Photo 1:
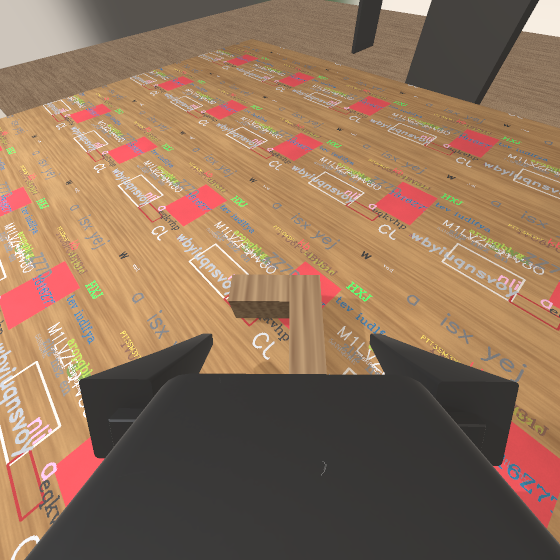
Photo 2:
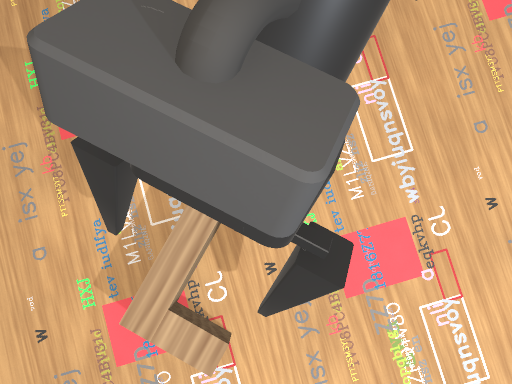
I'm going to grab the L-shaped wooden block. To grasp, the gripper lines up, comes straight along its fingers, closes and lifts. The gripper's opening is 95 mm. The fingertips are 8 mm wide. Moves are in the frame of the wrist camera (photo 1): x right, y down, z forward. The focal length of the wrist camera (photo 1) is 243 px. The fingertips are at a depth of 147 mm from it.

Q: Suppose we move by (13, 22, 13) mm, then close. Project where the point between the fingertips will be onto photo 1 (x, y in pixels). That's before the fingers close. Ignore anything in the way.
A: (308, 367)

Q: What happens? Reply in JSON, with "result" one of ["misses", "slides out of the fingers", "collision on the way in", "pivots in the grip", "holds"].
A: {"result": "holds"}
